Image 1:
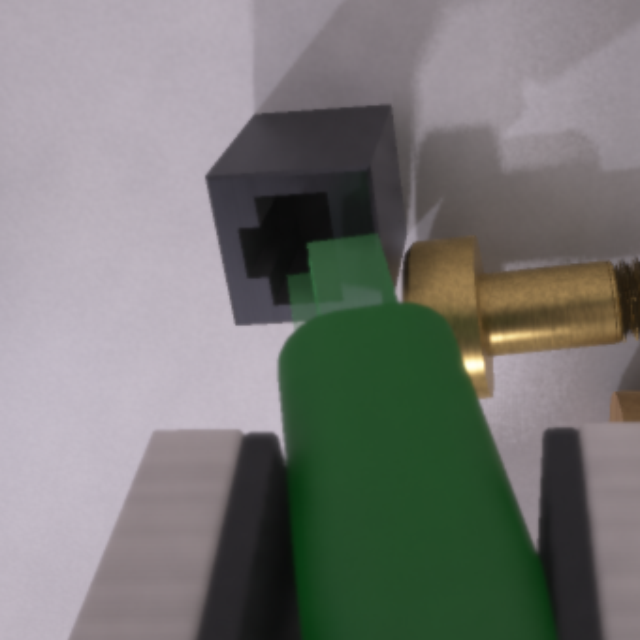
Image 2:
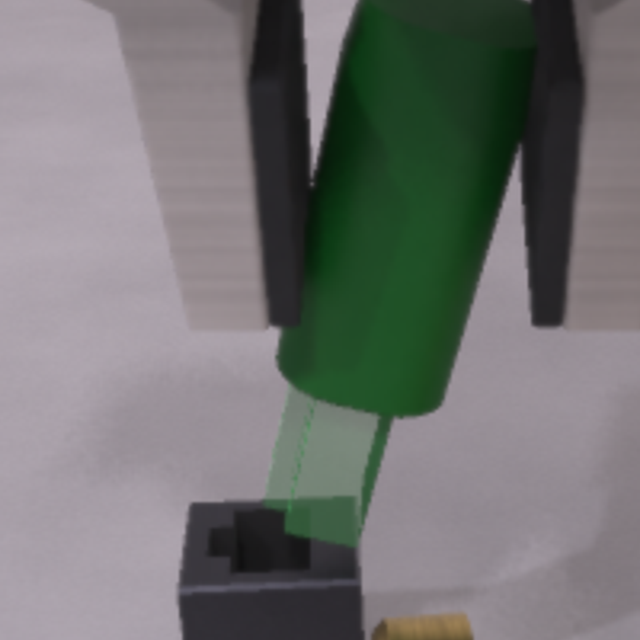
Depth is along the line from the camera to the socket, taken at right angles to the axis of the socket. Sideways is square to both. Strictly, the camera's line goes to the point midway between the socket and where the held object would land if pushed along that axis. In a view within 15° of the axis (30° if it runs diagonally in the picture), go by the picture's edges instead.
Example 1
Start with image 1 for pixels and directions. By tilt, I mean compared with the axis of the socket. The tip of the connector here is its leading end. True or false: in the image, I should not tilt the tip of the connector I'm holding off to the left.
True
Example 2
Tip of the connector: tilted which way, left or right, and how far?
16° to the left
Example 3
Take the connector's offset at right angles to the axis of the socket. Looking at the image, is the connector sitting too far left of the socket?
No
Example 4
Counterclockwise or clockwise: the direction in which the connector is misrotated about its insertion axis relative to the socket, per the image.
clockwise
